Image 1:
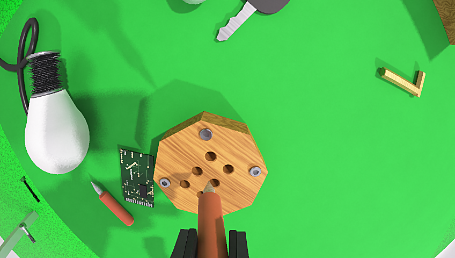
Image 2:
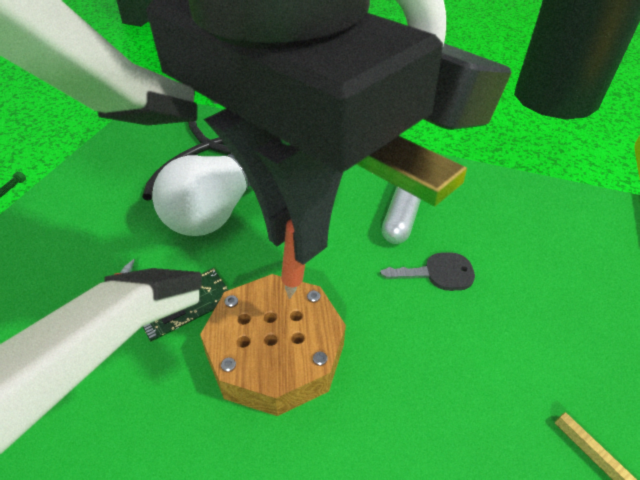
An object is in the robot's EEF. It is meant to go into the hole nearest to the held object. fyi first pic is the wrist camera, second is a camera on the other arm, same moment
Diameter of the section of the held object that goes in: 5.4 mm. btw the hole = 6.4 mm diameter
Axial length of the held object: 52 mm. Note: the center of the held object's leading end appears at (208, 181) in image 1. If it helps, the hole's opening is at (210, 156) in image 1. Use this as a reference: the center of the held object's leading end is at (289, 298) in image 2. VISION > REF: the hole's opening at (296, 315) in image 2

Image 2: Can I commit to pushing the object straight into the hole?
No. Tilt the object's back end 6° left and 2° to the far side, pivoting on its tip. Move the object 0.30 cm right and 0.30 cm to the far side. Then slide it straight in.
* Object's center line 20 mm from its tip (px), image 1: (209, 207)
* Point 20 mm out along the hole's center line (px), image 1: (207, 177)
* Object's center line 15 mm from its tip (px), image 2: (291, 279)
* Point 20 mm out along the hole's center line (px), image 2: (295, 290)
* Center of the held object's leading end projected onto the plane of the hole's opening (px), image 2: (290, 320)
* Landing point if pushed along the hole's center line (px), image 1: (210, 163)
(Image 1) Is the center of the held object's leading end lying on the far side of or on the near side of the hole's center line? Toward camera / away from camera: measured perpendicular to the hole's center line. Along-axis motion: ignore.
Far side
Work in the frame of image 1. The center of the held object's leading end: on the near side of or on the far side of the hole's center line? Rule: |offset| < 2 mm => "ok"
Far side
